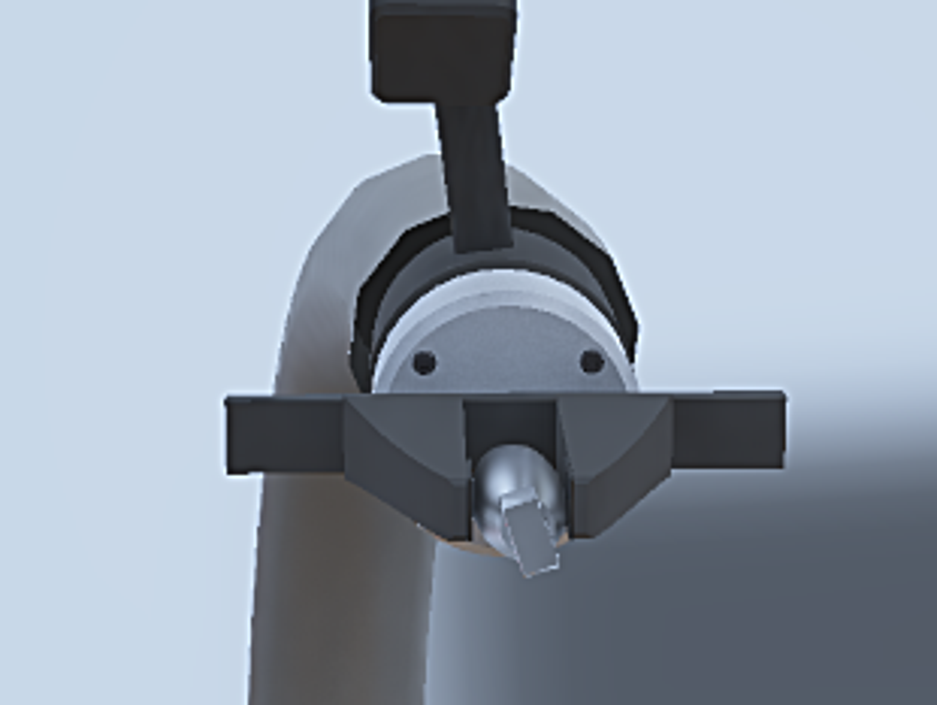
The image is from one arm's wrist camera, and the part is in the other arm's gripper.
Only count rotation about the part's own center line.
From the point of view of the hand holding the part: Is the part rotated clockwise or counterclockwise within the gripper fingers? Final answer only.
clockwise
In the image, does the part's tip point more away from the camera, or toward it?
toward
